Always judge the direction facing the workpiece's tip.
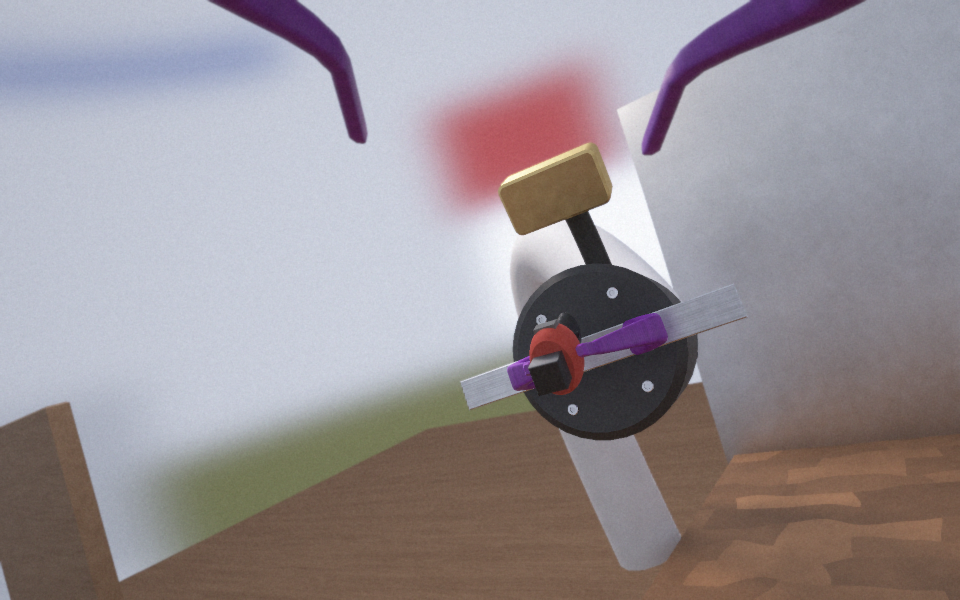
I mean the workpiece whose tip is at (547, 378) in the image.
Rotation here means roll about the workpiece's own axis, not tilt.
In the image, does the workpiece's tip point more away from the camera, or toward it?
Toward
